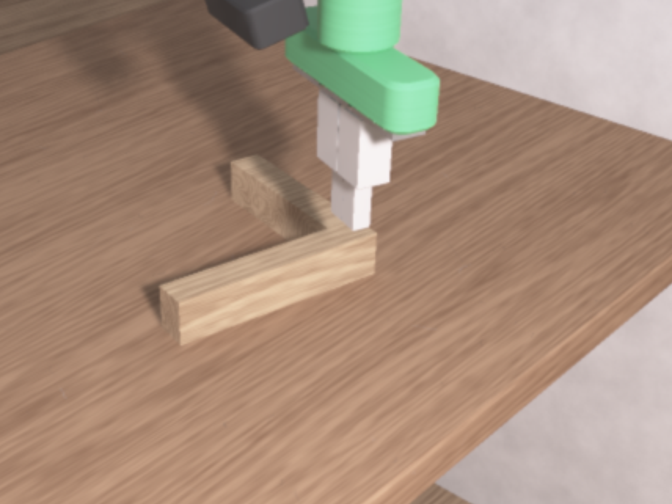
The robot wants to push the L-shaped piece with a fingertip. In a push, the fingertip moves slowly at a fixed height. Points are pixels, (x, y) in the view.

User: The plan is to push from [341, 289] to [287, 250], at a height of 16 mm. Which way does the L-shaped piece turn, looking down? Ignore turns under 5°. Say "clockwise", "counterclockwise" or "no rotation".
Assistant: no rotation
